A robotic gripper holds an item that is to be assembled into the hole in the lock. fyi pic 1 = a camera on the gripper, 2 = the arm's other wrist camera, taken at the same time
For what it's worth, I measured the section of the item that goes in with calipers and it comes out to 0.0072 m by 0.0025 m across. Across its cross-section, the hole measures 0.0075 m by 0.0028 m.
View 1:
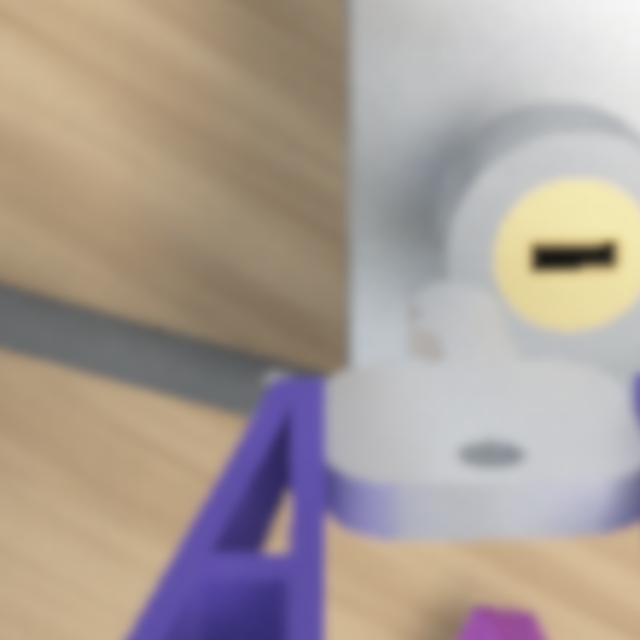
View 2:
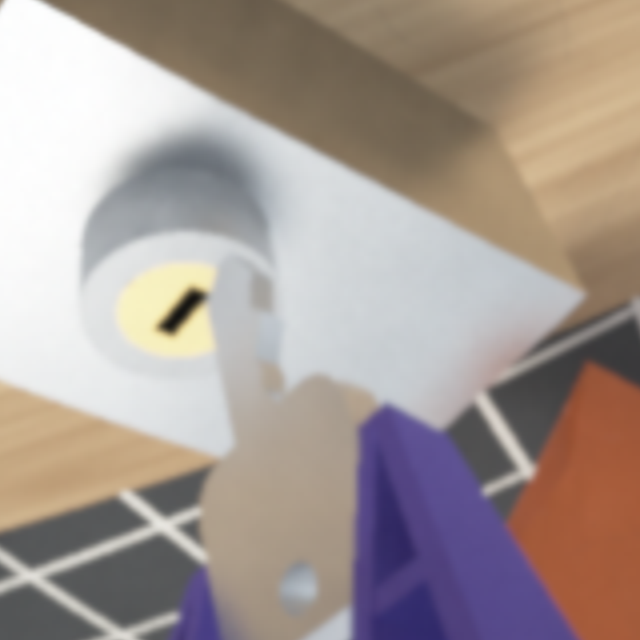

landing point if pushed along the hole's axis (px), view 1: (440, 277)
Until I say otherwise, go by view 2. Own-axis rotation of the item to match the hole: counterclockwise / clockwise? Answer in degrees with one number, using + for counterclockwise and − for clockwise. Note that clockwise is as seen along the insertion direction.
0
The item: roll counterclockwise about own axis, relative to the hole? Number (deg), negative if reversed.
0
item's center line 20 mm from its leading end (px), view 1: (467, 390)
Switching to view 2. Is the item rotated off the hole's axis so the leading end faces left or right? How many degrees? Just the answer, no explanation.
3° left
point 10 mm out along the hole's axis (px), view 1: (594, 301)
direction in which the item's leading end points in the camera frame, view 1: [-0.02, -0.26, 0.96]
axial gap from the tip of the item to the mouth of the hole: 4.6 mm
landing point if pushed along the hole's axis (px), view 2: (228, 232)
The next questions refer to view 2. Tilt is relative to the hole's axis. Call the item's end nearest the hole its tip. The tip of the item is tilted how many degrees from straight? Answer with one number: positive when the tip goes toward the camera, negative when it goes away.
+2°
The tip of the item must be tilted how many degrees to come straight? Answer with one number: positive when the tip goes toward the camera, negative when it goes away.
-2°
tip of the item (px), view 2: (233, 264)
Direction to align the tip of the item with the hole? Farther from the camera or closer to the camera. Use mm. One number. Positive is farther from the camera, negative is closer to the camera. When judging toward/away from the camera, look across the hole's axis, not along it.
9.7
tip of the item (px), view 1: (444, 298)
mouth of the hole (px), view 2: (181, 311)
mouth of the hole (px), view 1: (574, 256)
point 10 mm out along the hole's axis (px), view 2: (189, 384)
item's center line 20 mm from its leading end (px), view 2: (275, 435)
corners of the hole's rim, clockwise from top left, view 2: (190, 283), (213, 293), (173, 338), (150, 329)
